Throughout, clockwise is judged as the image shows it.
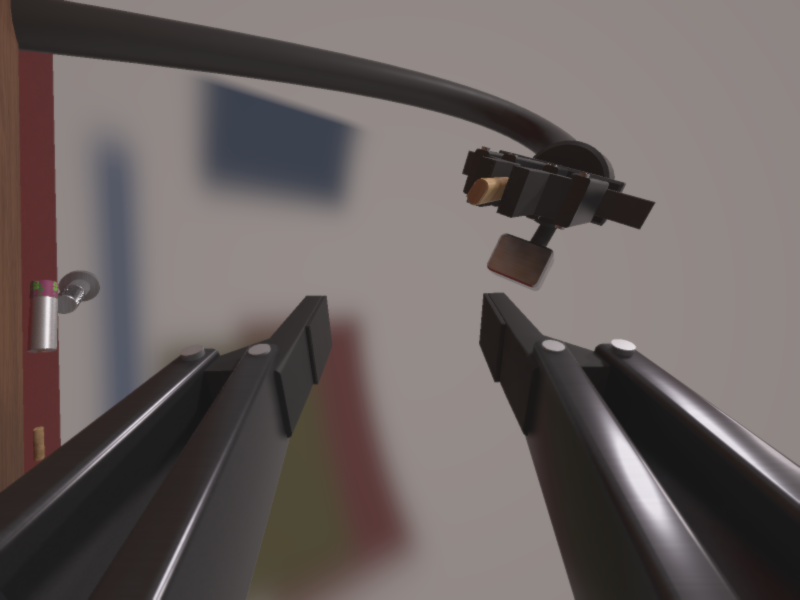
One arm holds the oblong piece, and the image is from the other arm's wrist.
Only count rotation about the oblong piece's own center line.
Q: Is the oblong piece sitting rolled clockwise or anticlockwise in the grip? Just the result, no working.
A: Clockwise
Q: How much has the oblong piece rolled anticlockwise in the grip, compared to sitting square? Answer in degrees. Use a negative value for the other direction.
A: -17
